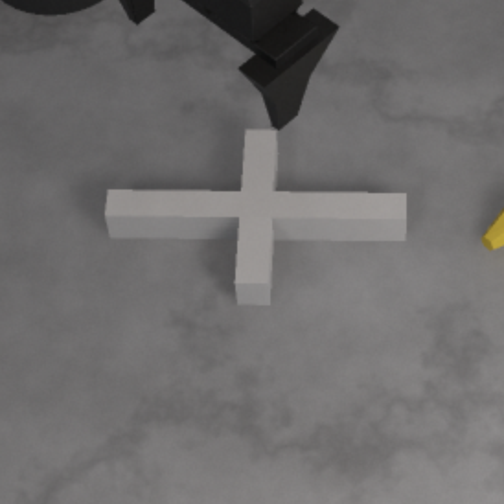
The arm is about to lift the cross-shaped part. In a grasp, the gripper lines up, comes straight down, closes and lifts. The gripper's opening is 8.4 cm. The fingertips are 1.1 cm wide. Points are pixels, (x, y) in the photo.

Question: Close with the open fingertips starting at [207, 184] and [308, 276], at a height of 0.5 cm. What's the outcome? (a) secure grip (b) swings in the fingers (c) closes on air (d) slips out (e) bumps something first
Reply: a
